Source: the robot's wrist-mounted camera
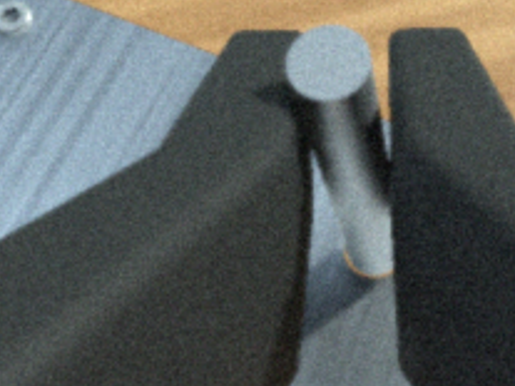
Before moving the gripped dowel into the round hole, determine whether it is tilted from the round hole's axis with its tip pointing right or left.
right

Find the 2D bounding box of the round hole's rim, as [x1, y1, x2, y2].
[342, 213, 408, 277]

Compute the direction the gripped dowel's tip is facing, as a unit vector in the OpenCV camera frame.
[0.02, 0.49, 0.87]

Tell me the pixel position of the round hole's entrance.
(375, 244)

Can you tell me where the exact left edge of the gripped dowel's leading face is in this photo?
(347, 248)

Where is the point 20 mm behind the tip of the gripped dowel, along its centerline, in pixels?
(357, 177)

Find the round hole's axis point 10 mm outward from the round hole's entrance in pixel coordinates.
(375, 213)

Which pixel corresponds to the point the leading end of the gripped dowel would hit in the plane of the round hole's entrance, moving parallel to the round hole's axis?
(375, 255)

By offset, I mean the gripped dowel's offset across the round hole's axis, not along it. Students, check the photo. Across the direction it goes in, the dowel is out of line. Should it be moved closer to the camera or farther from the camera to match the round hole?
Farther

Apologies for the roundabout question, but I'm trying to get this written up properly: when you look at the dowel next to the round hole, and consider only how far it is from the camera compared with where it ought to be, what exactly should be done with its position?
Move it farther from the camera

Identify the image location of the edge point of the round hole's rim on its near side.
(375, 277)

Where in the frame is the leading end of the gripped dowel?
(375, 247)

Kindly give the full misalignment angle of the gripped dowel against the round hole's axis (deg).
4
